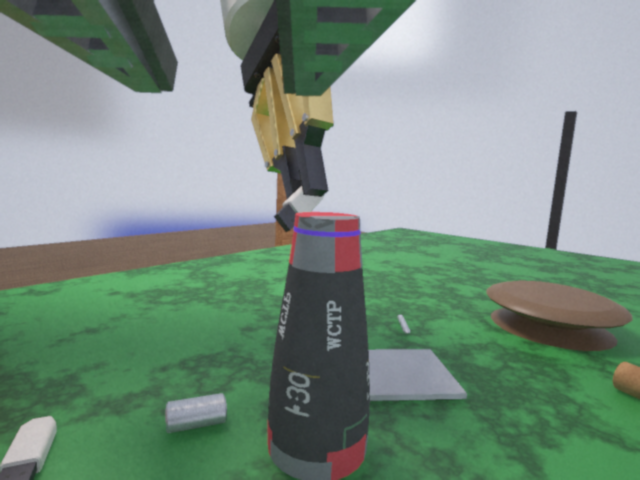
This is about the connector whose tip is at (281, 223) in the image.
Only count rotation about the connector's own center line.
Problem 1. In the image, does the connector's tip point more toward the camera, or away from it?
toward

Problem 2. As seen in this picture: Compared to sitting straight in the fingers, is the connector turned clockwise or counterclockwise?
clockwise

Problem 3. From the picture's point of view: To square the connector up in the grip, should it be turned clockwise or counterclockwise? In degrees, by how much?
counterclockwise, 9.8 degrees
